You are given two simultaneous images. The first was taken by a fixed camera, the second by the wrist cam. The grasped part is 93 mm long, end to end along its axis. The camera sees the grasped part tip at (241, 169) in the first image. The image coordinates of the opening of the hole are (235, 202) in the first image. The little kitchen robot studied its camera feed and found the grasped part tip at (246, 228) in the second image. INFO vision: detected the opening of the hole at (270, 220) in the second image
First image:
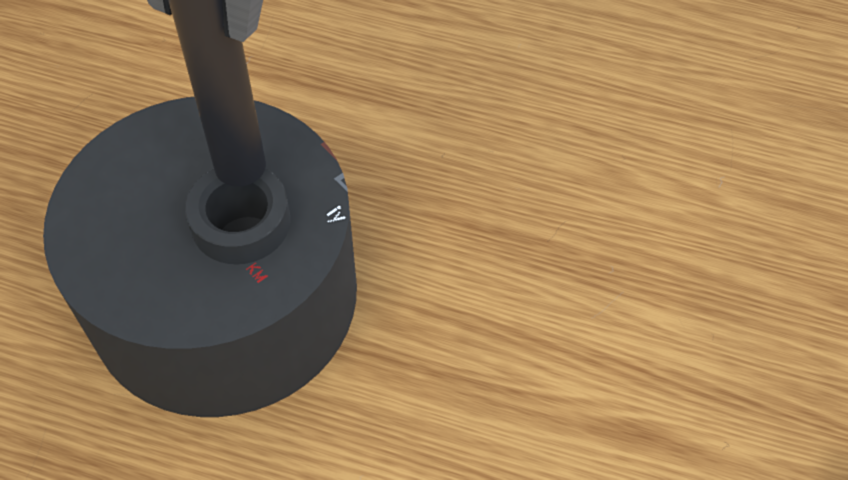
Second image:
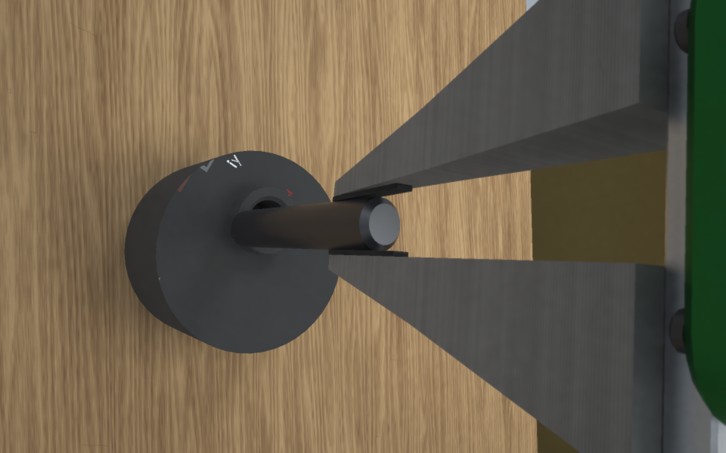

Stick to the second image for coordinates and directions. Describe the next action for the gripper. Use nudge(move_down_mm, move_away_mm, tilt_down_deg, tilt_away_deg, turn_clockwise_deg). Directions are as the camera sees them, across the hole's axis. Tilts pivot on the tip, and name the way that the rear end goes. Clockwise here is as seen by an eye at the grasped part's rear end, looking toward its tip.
nudge(-3.3, 12.4, 0, 0, 0)
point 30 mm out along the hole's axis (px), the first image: (220, 144)
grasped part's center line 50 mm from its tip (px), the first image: (216, 62)
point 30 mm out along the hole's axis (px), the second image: (305, 218)
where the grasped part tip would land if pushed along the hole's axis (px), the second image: (246, 228)
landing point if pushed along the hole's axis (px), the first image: (241, 169)

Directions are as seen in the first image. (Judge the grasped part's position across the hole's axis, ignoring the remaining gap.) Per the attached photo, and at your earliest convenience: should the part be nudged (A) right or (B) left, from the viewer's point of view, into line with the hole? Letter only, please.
B

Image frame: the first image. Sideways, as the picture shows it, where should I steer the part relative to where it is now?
Further left
